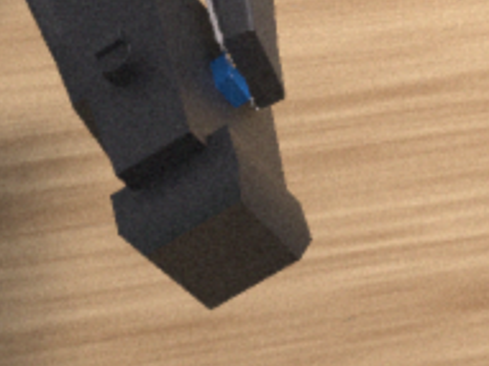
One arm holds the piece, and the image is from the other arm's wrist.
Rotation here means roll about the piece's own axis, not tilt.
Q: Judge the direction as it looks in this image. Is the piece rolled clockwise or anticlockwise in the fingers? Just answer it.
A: anticlockwise
